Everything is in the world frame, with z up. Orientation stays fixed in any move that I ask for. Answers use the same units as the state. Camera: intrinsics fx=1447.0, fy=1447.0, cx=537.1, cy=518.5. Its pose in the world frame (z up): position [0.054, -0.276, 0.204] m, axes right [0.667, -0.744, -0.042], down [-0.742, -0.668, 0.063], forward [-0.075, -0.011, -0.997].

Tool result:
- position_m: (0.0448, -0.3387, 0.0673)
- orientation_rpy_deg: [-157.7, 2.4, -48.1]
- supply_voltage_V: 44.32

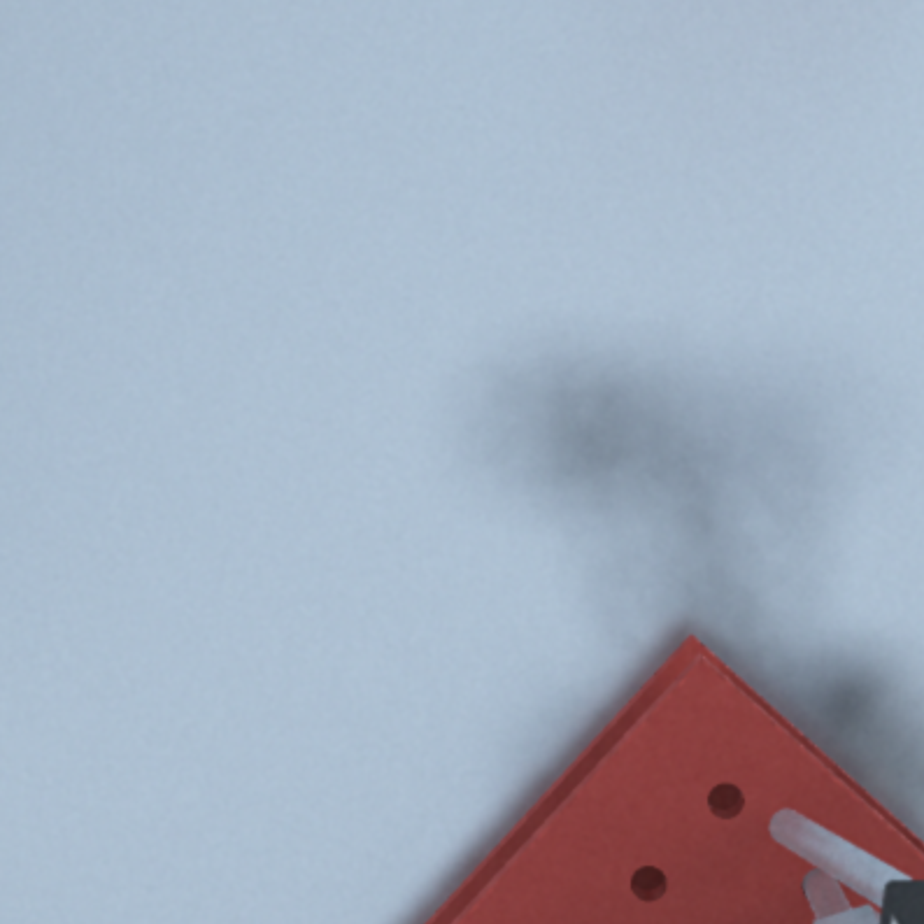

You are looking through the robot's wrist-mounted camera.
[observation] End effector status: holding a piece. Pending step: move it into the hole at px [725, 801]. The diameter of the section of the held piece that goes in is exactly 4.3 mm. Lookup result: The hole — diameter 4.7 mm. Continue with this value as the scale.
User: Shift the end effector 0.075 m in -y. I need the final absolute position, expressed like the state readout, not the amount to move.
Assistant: (0.0448, -0.4137, 0.0673)
